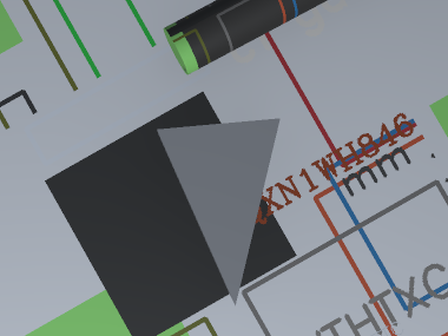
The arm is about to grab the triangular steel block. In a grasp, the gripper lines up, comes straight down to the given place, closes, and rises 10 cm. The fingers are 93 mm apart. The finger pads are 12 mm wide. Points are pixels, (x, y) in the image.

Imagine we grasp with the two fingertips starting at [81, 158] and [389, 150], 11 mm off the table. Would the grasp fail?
No.
